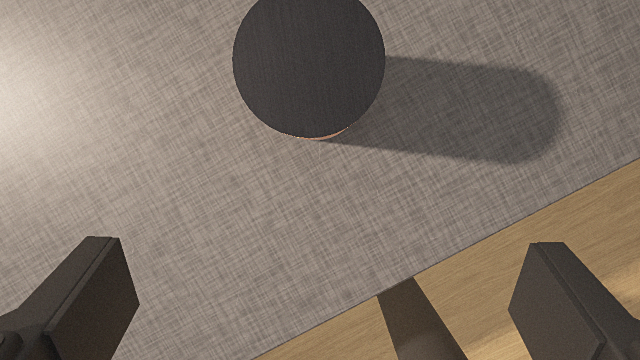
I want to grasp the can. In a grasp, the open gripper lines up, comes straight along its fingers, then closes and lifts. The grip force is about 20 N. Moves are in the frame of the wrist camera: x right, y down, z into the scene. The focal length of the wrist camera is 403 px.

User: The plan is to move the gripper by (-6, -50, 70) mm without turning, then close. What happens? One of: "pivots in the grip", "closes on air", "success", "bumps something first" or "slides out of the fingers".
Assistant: slides out of the fingers

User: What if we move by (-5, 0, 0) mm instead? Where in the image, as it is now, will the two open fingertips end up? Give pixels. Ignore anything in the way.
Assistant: (111, 272) and (497, 278)
